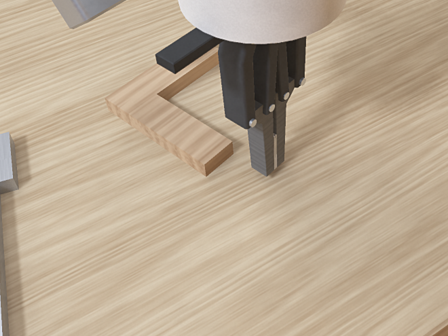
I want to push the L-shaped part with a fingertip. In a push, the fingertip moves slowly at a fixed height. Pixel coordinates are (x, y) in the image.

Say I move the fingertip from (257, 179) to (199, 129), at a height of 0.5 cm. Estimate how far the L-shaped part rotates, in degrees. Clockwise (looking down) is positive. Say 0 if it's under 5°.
0
